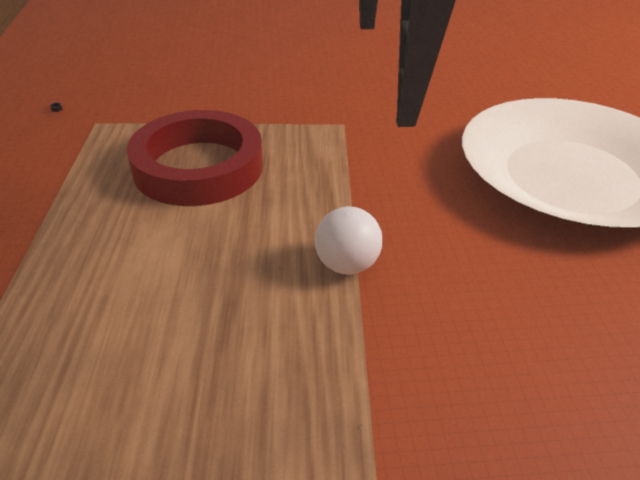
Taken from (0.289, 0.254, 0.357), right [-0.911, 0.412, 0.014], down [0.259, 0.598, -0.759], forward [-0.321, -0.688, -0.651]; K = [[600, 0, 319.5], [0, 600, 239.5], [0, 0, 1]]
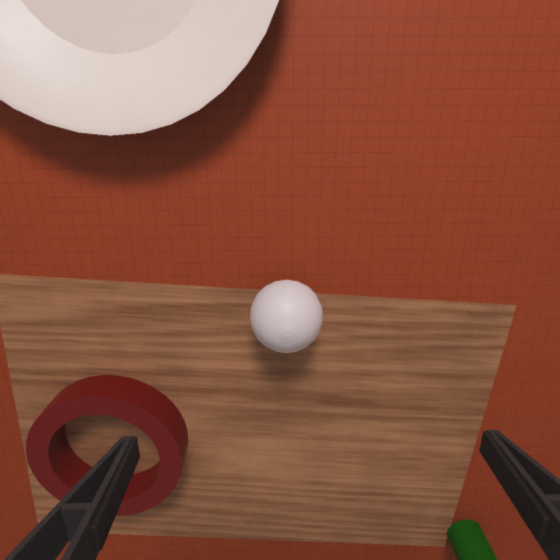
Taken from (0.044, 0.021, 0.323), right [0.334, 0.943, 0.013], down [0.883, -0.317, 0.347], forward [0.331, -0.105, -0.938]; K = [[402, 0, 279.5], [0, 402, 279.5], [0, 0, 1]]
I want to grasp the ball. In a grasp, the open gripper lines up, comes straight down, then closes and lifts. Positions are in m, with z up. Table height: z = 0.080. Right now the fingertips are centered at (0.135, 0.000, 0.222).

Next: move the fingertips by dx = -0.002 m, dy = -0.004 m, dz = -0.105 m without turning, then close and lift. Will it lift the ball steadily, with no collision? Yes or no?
No

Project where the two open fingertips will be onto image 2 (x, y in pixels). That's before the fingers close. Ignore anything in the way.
(190, 307) and (382, 304)

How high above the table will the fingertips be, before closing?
0.037 m

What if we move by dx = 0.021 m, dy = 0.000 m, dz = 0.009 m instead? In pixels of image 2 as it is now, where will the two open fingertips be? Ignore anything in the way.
(159, 517) and (505, 511)

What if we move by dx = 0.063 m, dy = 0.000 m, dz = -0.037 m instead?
(227, 489) and (464, 485)
